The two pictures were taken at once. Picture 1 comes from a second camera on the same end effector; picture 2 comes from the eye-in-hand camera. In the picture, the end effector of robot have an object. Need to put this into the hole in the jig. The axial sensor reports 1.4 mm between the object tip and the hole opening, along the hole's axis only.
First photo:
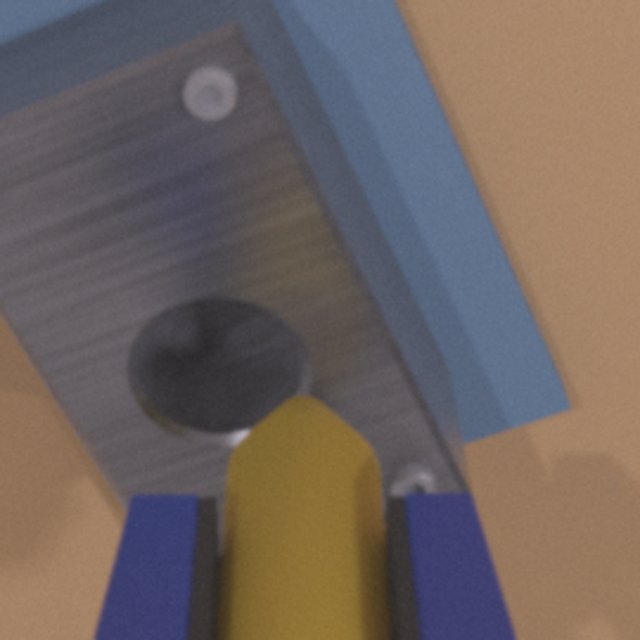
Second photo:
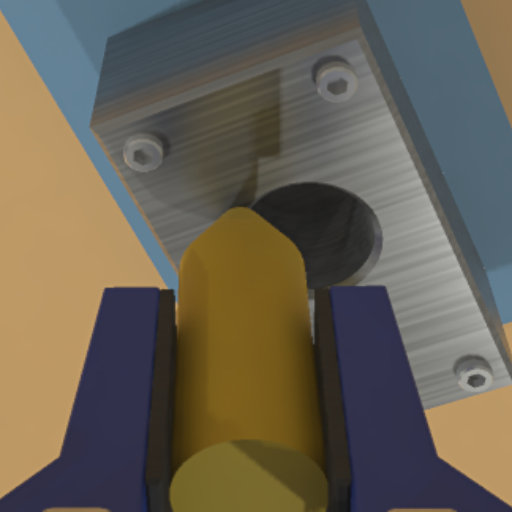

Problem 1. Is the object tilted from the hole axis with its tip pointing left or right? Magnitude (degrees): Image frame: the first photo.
right, 1°

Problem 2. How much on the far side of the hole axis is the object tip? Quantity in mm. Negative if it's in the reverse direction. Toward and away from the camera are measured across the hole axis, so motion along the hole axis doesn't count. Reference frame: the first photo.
4.3

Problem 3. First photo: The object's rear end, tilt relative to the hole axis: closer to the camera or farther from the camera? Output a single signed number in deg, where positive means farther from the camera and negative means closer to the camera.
0

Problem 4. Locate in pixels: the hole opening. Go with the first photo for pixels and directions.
(219, 373)

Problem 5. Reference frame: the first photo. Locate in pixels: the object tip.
(303, 414)

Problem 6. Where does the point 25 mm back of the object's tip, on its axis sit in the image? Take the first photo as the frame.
(303, 589)

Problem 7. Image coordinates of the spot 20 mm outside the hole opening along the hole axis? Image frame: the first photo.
(210, 502)

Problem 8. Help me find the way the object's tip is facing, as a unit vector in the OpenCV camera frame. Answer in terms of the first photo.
[0.04, -0.42, 0.91]

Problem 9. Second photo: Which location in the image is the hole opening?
(307, 242)

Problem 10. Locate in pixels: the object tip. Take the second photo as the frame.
(240, 222)

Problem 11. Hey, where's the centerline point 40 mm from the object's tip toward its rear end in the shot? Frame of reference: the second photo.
(249, 482)

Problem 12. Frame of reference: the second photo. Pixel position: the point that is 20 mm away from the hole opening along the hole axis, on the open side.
(318, 354)

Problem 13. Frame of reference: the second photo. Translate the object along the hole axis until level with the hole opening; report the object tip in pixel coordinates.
(240, 215)

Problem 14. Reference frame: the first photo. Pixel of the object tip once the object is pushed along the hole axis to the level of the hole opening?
(303, 406)
